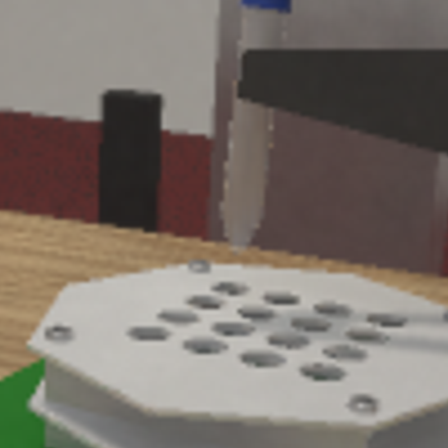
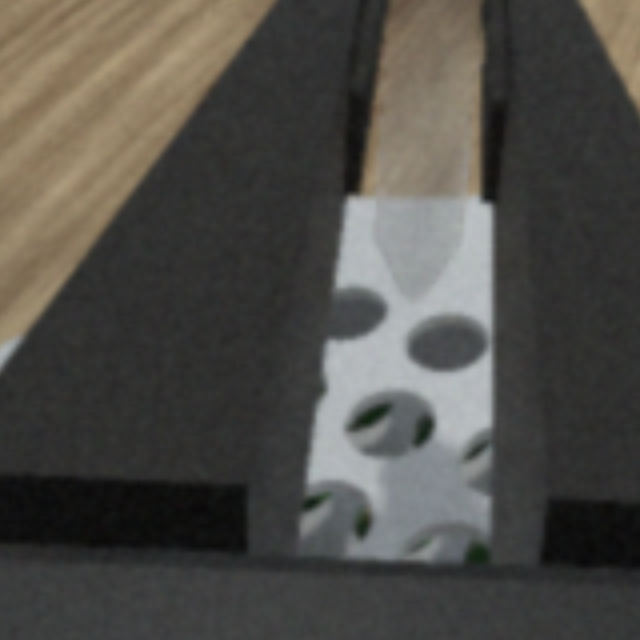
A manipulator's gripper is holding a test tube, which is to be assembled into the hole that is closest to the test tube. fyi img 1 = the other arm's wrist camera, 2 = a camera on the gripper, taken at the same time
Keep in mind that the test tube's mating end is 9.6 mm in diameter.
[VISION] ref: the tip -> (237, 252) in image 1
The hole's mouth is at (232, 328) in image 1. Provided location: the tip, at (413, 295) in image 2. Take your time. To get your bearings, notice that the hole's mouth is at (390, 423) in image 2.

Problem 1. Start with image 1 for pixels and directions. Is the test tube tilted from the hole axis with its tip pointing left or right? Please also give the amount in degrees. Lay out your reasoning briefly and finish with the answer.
Tip at (237, 252)
50 mm back along its center line: (262, 34)
If it were straight, that would be at (250, 34)
The difference has a component of 12.1 px right
At about 4.42 px/mm, that's 12.1 / 4.42 = 2.7 mm
Its top leans asin(2.7 / 50) = 3° that way, so its tip points left
So: left, 3 degrees

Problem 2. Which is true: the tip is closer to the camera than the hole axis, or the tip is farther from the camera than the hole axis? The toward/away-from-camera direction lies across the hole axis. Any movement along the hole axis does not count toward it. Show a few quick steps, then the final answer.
Image 1: tip at (237, 252), hole at (232, 328)
Image 2: tip at (413, 295), hole at (390, 423)
Let g be the gap along the axis, d the offset away from image 1's camera, and s the offset to the right in image 1
s ≈ 0.0 mm
In image 1 it looks 18.5 mm out along the axis: 0.95 g + 0.32 d = 18.5
In image 2 it looks 3.6 mm across the axis (right is positive): 0.99 d - 0.13 s = 3.6
Solving: g = 18.2 mm, d = 3.6 mm
So: farther

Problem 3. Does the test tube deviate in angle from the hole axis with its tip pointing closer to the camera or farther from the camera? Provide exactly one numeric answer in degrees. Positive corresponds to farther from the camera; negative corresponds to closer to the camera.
-7
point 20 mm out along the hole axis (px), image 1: (237, 249)
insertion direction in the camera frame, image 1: [-0.07, 0.91, 0.42]
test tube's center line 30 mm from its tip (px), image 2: (430, 69)
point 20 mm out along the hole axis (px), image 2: (380, 283)
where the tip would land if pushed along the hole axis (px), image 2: (421, 422)
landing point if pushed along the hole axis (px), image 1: (233, 324)

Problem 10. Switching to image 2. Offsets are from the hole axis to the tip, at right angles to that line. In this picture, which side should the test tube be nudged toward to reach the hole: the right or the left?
It should be nudged toward the left.

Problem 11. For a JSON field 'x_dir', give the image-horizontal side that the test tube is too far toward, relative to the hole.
right
